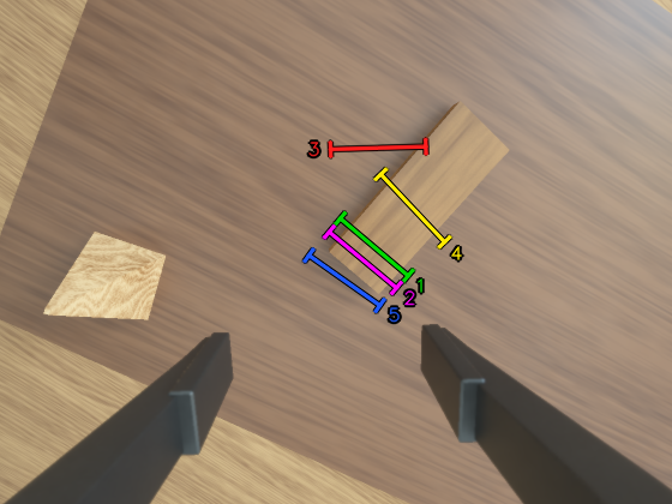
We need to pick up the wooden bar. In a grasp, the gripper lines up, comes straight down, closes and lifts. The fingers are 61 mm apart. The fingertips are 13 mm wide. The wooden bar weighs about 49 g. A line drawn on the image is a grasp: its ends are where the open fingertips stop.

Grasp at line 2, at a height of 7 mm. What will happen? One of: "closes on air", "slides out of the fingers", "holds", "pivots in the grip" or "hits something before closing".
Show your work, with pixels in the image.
Open fingertips: (329, 231) and (396, 287)
Way in: clear.
The fingers overlap it by 8 mm from their tips.
Width at the pads: 44 mm
Once gripped, the pads press on it head-on.
Weight: about 49 g
Center of mass: (415, 201), 52 mm horizontally from the middle of where it's gripped
The pads can hold that.
Answer: holds
